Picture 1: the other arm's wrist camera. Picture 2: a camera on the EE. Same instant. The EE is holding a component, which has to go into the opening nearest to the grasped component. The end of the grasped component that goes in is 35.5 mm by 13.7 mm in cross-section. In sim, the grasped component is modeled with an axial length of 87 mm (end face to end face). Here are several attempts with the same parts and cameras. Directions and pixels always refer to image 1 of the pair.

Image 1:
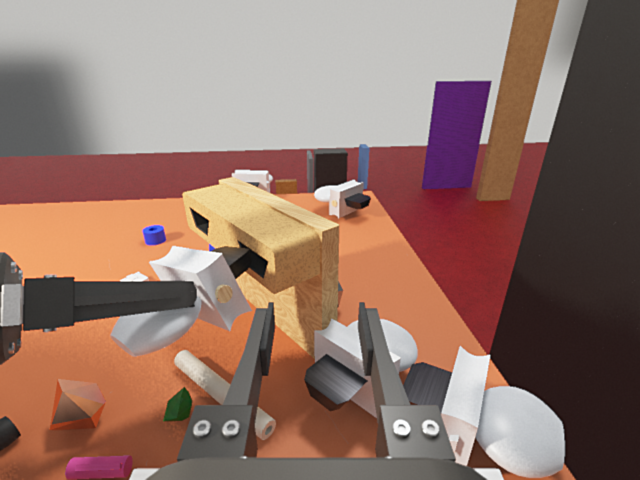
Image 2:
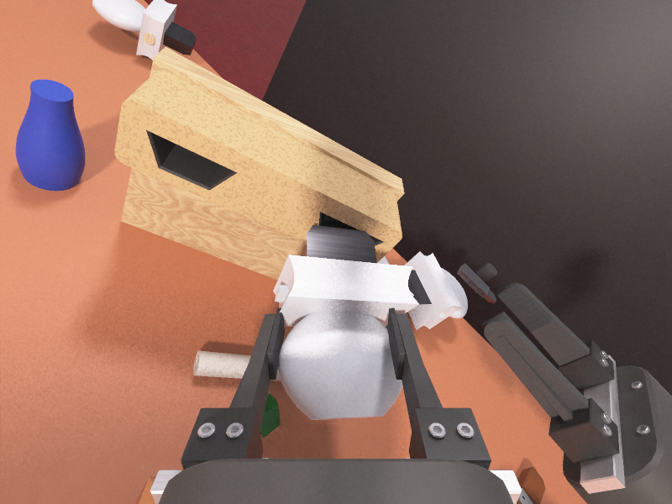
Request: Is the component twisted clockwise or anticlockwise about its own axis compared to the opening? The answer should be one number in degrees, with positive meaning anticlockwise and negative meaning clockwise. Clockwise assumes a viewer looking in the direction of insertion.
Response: 13
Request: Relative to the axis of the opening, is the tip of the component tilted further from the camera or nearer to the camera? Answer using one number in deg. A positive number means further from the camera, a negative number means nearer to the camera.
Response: 4
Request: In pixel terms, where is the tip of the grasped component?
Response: (240, 253)
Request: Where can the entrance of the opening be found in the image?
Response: (253, 260)

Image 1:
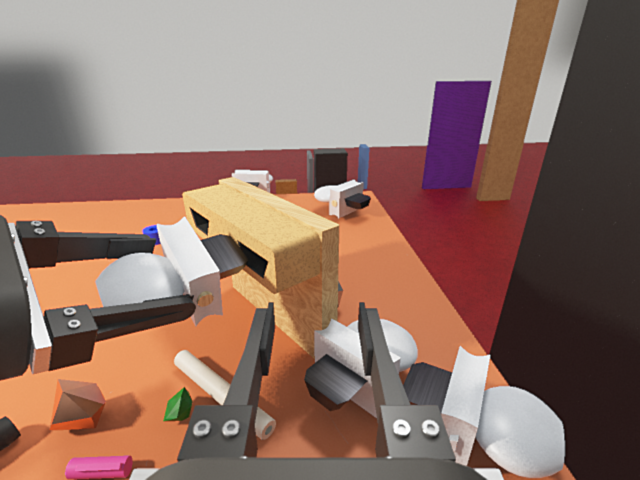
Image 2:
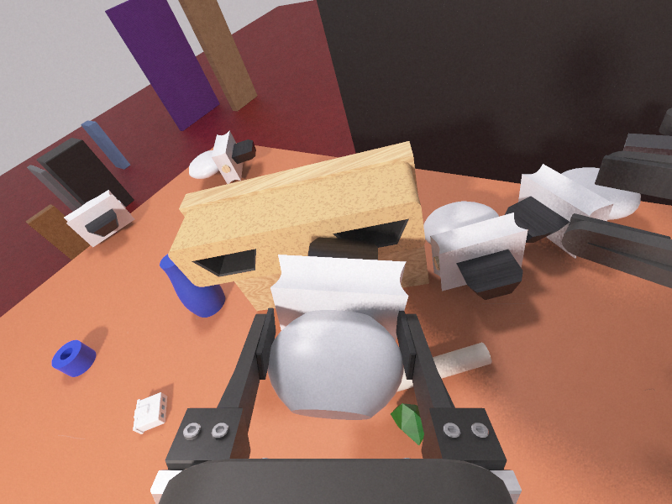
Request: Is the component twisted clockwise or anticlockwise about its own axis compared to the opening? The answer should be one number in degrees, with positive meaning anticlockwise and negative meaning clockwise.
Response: -15
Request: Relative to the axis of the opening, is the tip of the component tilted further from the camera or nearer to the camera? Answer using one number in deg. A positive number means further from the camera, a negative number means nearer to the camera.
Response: -5
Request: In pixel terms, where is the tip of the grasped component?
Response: (239, 253)
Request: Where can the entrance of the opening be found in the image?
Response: (253, 260)

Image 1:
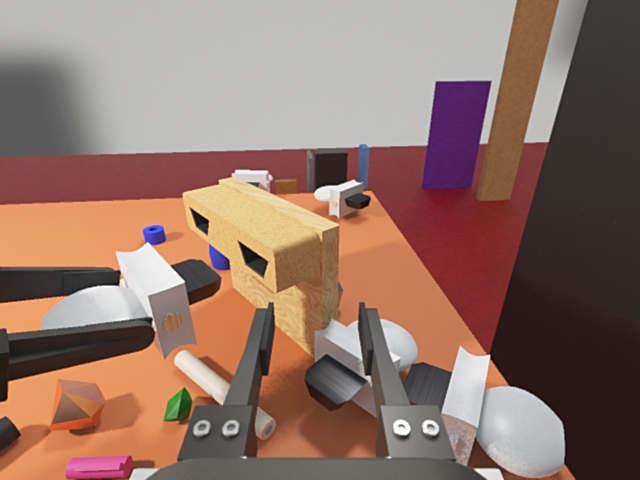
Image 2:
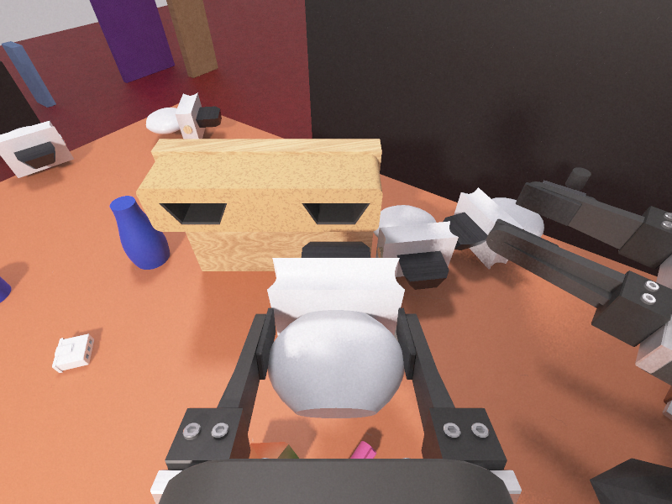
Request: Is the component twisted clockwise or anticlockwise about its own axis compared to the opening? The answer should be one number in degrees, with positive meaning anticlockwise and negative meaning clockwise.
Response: 0
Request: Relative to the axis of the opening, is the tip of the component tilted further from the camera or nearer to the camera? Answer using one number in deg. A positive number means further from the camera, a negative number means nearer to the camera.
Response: 0
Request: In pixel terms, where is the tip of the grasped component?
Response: (212, 275)
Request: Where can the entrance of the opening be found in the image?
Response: (253, 260)

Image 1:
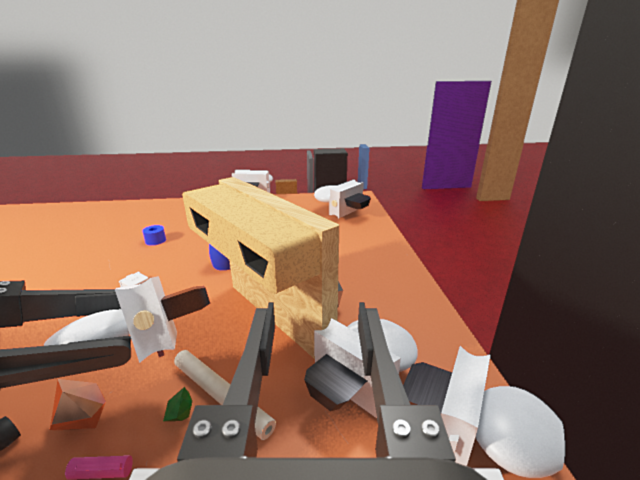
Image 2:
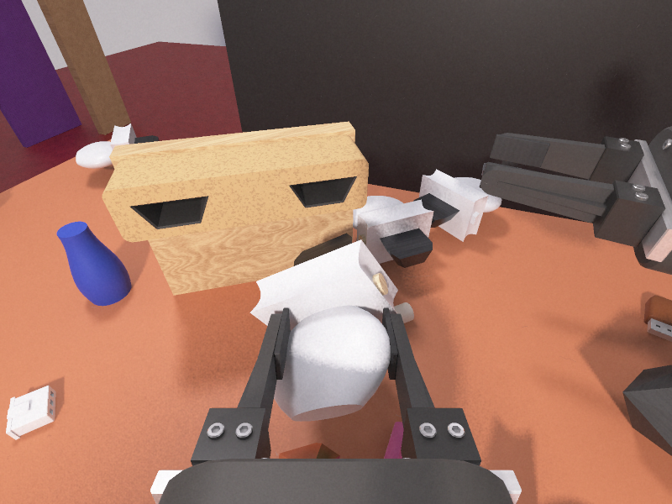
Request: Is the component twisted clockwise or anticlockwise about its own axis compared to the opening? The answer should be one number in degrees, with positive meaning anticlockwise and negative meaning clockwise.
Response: 30
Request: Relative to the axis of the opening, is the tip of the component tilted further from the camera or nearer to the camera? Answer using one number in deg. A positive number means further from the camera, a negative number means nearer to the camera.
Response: -15
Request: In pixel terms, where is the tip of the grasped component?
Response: (207, 294)
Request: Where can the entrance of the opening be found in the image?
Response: (253, 260)

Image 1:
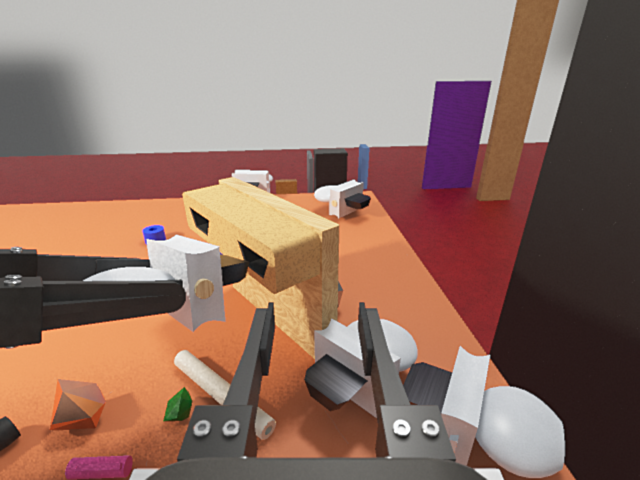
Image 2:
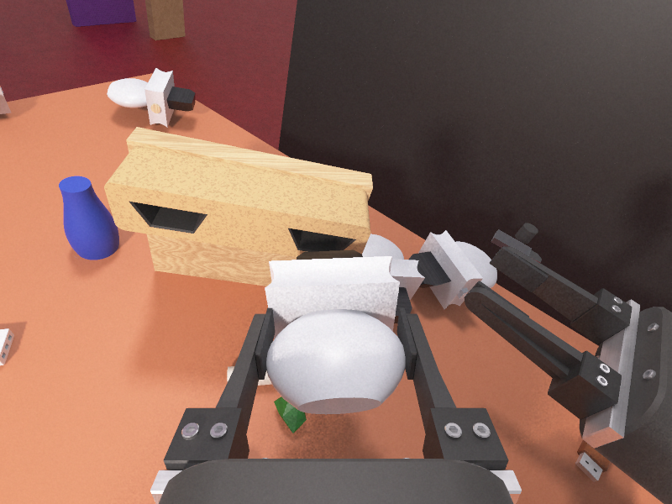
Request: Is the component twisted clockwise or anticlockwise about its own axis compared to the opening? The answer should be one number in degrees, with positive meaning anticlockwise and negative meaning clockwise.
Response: 13
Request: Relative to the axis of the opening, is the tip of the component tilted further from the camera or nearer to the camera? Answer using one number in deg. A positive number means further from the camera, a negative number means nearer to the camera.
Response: 6
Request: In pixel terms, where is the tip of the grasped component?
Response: (238, 266)
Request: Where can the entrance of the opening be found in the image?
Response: (253, 260)

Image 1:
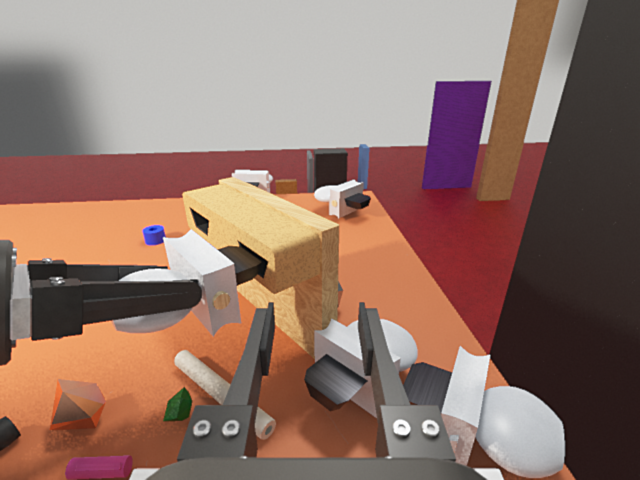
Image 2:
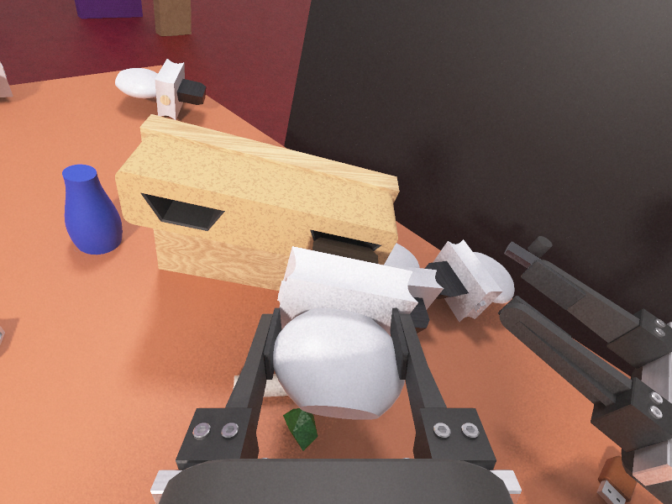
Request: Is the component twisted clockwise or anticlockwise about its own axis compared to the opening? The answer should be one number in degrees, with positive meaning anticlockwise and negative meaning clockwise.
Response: 0
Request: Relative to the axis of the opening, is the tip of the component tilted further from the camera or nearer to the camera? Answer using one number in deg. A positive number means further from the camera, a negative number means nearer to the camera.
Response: 0
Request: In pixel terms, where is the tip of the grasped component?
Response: (251, 261)
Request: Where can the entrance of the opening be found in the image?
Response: (253, 260)
